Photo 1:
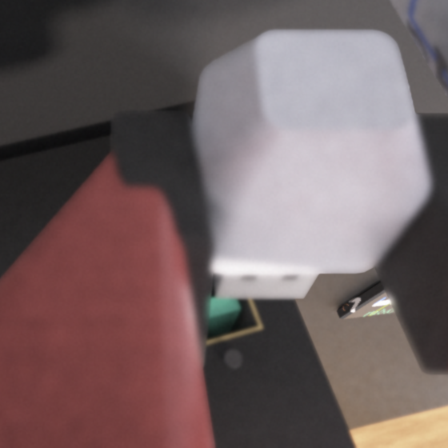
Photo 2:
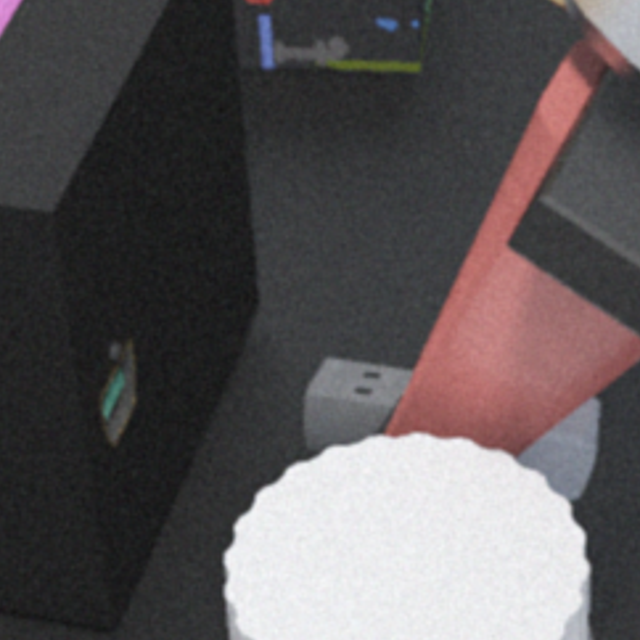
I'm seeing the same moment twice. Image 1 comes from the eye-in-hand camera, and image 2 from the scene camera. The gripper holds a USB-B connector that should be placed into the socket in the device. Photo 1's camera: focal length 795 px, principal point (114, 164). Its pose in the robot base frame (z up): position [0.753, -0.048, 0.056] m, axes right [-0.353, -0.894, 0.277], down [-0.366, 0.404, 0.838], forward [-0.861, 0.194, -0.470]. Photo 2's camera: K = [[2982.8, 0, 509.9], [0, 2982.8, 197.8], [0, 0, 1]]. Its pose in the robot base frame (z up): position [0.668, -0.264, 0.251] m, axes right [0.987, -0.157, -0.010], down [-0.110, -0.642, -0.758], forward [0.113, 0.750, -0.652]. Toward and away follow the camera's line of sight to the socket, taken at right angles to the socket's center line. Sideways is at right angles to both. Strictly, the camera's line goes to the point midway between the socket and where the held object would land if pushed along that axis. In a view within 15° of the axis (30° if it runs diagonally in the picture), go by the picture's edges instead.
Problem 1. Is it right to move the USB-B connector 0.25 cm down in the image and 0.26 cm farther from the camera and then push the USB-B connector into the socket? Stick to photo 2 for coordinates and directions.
Not yet. Roll the USB-B connector 16 deg counterclockwise, as seen from its tail end. Then make that move, and guide it straight in.
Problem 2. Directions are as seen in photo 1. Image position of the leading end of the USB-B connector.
(255, 261)
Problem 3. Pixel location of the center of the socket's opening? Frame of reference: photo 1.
(213, 305)
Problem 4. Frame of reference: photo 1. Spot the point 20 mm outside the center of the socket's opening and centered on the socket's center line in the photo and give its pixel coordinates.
(239, 235)
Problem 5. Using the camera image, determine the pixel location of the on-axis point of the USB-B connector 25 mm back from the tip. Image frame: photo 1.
(316, 116)
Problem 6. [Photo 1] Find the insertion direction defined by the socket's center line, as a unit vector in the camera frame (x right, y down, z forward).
[-0.02, 0.49, 0.87]
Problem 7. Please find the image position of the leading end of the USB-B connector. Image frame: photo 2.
(313, 405)
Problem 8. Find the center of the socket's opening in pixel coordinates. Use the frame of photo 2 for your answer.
(119, 397)
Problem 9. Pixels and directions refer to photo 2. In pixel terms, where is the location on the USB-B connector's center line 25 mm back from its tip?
(548, 442)
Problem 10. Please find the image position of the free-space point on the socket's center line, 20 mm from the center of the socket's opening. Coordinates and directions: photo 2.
(300, 427)
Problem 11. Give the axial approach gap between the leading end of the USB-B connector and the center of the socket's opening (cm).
2.17 cm
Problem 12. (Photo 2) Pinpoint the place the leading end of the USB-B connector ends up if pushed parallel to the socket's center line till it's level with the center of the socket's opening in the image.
(116, 373)
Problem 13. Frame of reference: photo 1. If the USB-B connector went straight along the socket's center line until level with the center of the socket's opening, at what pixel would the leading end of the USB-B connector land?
(223, 333)
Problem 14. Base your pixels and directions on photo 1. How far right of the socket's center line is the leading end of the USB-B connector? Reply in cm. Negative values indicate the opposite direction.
0.23
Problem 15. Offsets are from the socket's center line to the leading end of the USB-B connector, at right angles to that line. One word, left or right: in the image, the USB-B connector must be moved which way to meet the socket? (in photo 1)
left
